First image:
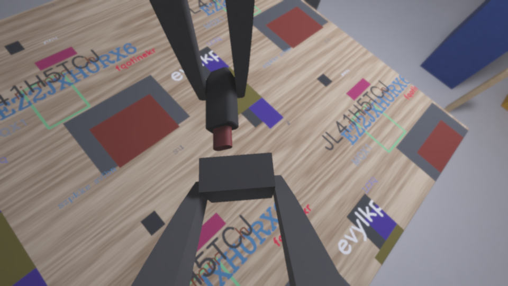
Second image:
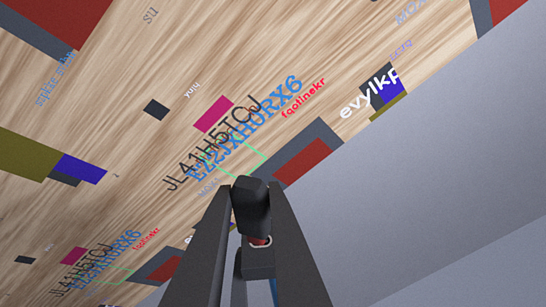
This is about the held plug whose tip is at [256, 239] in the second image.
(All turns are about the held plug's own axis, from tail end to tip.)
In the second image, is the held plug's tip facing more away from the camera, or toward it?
away
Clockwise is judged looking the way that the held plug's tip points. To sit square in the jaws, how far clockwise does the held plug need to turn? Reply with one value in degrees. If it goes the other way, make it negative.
-22
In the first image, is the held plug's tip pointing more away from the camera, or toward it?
toward
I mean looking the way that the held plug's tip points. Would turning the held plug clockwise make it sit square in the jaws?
no
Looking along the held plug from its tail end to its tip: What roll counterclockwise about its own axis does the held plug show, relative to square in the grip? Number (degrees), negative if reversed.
-22
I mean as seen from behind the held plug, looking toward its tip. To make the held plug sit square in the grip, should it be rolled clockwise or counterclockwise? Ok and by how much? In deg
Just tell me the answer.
22° counterclockwise
